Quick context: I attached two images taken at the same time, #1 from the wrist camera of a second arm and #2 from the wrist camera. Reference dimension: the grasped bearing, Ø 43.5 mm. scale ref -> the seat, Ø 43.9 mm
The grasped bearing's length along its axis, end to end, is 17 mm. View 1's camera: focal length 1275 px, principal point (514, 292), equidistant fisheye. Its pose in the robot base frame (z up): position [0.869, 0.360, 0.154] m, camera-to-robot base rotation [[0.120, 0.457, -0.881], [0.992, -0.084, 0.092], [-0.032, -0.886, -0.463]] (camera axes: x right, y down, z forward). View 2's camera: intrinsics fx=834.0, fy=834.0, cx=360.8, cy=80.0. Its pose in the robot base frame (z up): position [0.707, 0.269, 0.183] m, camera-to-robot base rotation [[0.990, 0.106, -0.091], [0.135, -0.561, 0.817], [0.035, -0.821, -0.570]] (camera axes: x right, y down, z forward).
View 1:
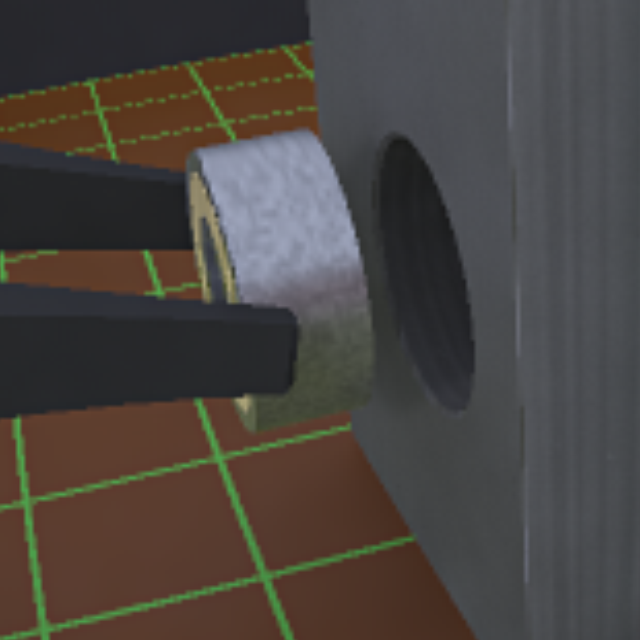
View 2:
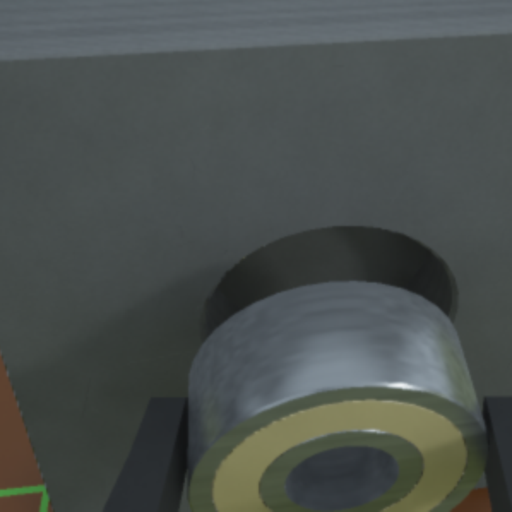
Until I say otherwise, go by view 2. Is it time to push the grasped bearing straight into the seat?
No. Shift the grasped bearing 2.1 mm to the right and 3.6 mm further from the camera. Then slide it straight in.
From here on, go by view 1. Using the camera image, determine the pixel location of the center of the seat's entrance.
(418, 276)
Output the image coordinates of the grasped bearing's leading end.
(329, 268)
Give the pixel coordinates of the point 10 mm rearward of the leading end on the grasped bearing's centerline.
(265, 282)
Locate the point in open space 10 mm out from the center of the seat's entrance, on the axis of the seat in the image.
(357, 290)
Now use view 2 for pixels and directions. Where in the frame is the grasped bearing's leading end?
(327, 375)
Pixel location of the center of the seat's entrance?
(331, 320)
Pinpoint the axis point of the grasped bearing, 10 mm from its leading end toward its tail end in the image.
(335, 432)
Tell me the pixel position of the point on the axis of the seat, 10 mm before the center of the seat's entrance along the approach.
(339, 368)
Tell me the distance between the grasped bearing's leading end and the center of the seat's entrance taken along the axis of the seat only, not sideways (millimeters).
13.4
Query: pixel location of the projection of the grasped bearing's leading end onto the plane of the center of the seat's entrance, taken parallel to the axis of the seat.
(317, 308)
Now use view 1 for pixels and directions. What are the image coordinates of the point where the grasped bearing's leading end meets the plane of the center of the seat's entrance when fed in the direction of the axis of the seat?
(411, 251)
